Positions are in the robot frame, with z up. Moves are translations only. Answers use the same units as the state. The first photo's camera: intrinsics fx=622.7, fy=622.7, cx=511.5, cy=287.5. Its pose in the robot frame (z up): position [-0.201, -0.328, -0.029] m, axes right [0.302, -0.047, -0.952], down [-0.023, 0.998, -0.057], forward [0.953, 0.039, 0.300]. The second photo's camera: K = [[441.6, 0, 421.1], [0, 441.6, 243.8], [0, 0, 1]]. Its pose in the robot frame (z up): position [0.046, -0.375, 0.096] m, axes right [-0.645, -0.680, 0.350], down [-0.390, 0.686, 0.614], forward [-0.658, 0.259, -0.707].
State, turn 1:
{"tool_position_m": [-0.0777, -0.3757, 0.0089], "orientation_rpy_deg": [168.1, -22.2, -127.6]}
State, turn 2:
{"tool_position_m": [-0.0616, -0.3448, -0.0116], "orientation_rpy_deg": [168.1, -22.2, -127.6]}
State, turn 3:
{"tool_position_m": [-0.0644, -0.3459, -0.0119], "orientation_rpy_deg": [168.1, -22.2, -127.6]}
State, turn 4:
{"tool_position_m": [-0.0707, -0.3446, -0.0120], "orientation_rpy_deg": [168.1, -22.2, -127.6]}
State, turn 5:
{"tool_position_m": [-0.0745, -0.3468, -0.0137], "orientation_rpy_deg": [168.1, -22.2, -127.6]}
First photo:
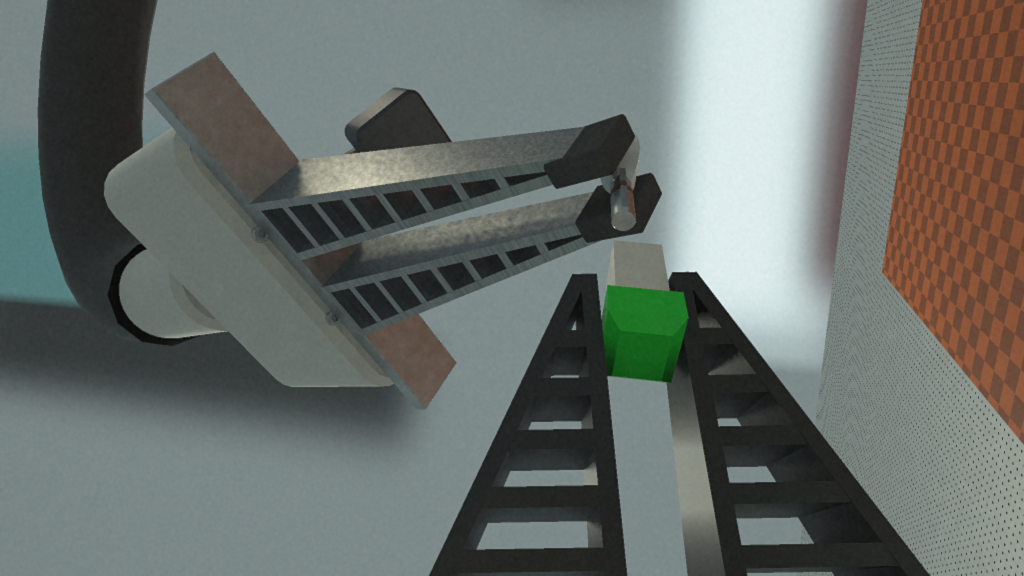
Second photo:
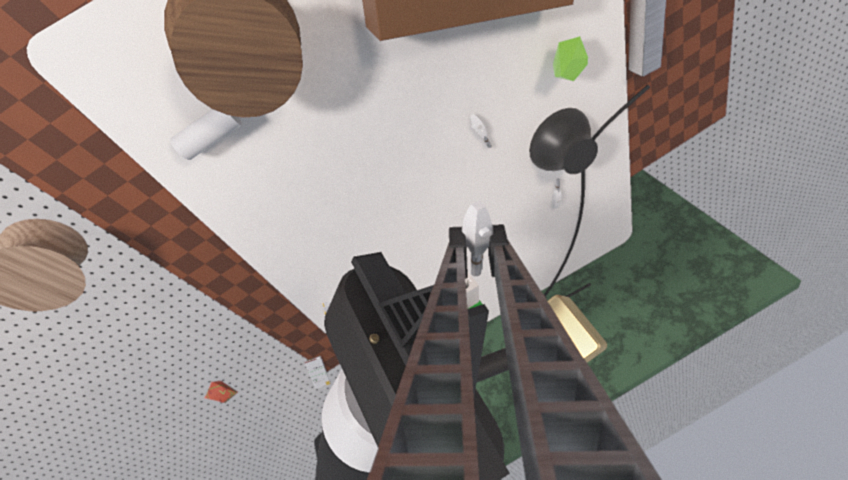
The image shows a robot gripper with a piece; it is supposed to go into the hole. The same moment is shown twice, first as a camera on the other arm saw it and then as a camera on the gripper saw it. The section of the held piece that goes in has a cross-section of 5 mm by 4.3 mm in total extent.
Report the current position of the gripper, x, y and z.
[-0.0745, -0.3468, -0.0137]
